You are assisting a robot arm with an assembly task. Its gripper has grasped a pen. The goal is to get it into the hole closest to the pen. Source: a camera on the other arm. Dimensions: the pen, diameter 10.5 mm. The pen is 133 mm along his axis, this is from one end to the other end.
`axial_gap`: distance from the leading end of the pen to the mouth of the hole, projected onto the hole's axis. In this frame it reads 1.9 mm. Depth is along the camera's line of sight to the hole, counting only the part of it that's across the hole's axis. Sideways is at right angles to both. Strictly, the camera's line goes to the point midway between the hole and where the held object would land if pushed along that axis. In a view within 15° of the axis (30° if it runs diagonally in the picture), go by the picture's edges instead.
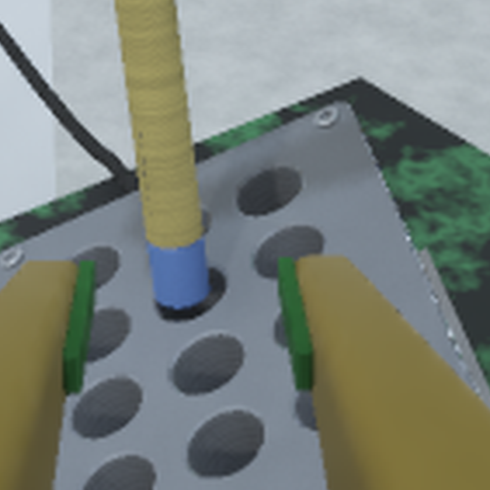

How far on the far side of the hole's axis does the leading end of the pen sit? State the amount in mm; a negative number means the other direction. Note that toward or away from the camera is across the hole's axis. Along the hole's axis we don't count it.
-2
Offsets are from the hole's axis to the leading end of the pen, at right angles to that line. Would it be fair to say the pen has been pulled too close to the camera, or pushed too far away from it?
pulled
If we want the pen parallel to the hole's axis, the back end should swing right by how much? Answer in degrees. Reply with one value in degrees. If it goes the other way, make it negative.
-20
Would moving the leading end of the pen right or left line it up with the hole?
Right
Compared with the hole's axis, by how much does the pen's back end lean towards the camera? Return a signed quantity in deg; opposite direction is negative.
-6
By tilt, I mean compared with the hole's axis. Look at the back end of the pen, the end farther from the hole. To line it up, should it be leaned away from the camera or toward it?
Toward it
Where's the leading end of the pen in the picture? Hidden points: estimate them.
[182, 297]
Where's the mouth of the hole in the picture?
[191, 291]
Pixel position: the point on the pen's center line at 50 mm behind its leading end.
[151, 49]
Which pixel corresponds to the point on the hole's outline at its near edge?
[203, 311]
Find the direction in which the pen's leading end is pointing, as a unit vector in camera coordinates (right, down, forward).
[0.11, 0.90, 0.42]
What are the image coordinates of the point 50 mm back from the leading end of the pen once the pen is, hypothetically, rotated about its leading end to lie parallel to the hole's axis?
[63, 97]
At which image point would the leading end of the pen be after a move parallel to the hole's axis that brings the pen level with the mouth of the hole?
[186, 303]
